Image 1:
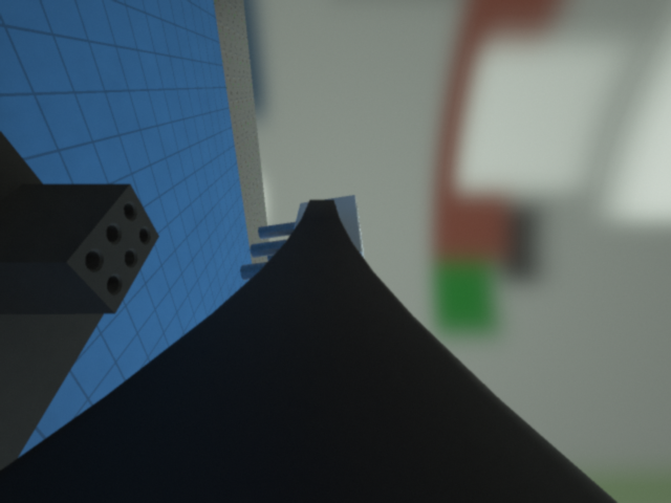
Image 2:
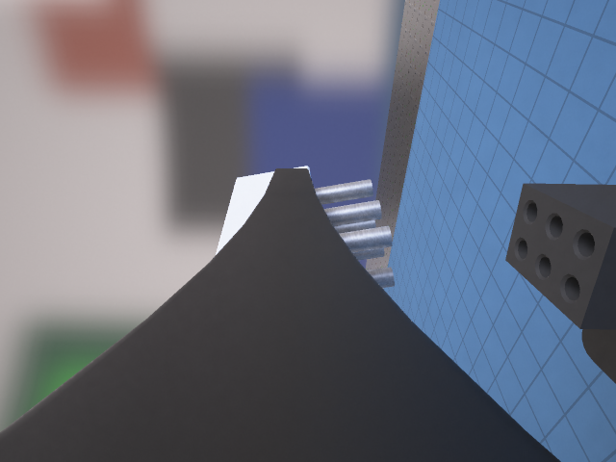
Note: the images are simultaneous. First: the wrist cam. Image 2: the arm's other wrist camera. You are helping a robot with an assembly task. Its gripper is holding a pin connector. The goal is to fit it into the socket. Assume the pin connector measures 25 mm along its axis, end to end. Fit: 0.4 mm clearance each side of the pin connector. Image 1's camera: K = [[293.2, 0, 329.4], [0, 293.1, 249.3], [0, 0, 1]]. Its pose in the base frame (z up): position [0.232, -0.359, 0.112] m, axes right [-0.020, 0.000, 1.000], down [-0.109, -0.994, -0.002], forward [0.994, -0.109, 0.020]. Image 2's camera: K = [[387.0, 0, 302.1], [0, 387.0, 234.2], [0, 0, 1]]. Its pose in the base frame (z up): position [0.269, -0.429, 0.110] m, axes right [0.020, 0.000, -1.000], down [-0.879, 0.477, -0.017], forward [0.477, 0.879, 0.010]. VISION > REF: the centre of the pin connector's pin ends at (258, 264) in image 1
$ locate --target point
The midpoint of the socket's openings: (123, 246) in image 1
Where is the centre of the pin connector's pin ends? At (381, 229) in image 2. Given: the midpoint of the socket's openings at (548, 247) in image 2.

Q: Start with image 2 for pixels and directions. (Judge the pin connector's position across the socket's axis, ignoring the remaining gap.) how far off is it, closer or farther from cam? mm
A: closer, 3.7 mm
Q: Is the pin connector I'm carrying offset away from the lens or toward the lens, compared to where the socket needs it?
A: It's offset toward the lens.
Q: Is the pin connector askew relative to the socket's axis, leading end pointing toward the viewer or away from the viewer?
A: Toward
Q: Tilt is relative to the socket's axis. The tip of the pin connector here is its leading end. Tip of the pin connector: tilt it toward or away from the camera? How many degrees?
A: Away, 4°
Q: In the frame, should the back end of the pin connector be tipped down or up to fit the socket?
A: up
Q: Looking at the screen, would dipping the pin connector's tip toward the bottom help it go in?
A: Yes
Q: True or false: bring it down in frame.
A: True
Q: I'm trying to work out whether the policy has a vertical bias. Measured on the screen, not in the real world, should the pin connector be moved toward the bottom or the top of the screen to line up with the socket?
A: Bottom
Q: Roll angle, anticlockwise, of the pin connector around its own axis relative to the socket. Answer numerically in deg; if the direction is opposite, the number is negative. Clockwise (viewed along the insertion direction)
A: -12
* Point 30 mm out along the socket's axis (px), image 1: (252, 246)
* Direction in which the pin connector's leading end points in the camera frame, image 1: [-0.98, 0.13, 0.12]
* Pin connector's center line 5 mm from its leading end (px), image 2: (352, 233)
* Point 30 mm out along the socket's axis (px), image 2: (382, 244)
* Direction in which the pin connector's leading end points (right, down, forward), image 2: [0.98, -0.16, -0.08]
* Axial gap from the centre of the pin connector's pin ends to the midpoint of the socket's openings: 31.0 mm
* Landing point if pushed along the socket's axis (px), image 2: (561, 232)
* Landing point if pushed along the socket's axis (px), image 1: (126, 265)
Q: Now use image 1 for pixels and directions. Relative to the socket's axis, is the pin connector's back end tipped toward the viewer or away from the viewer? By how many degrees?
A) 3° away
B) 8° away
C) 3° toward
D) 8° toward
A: D
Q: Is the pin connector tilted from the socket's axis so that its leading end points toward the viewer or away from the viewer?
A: Away
